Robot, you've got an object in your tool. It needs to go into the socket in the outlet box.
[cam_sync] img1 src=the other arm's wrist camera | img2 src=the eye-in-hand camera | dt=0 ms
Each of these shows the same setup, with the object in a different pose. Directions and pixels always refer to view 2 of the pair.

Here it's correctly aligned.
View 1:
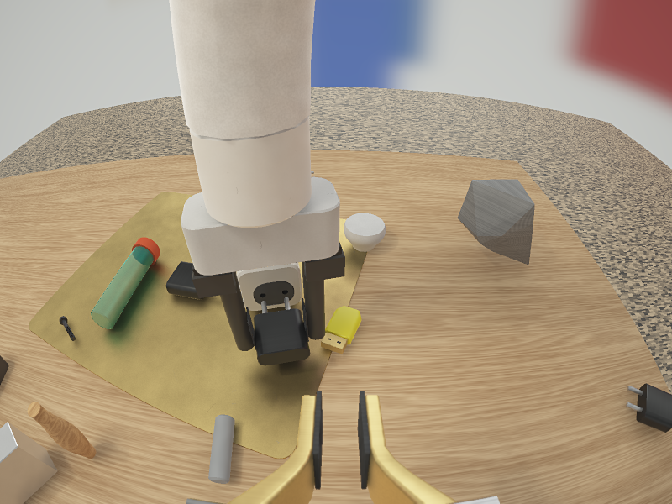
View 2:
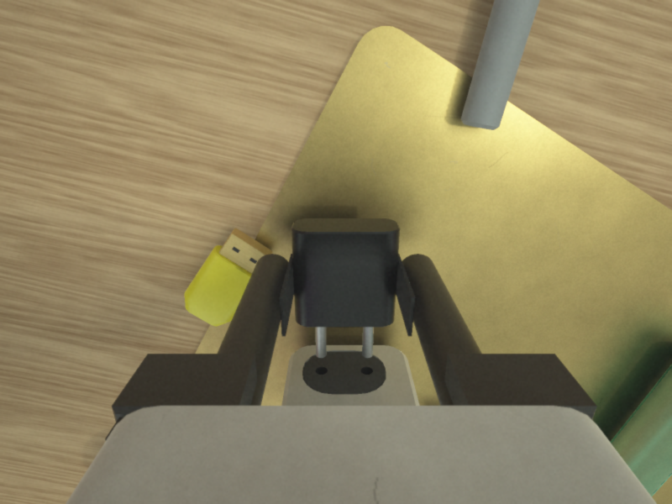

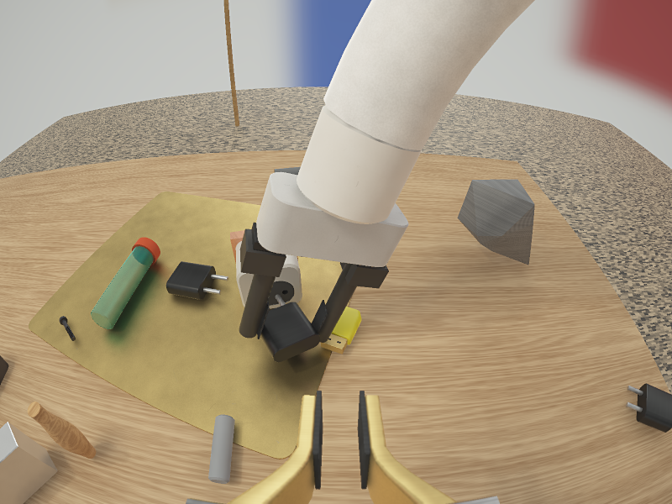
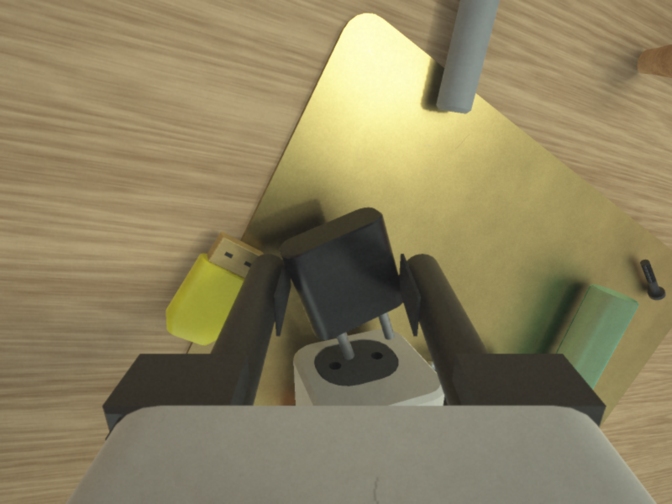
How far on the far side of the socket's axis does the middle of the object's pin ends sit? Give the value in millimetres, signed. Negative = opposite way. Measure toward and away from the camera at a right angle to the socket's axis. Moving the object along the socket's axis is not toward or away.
3.8
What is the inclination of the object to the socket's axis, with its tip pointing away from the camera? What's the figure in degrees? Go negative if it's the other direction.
8
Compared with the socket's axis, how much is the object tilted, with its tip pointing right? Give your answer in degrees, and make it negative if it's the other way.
16
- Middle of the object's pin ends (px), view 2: [369, 346]
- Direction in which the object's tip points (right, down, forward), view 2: [0.29, 0.84, 0.47]
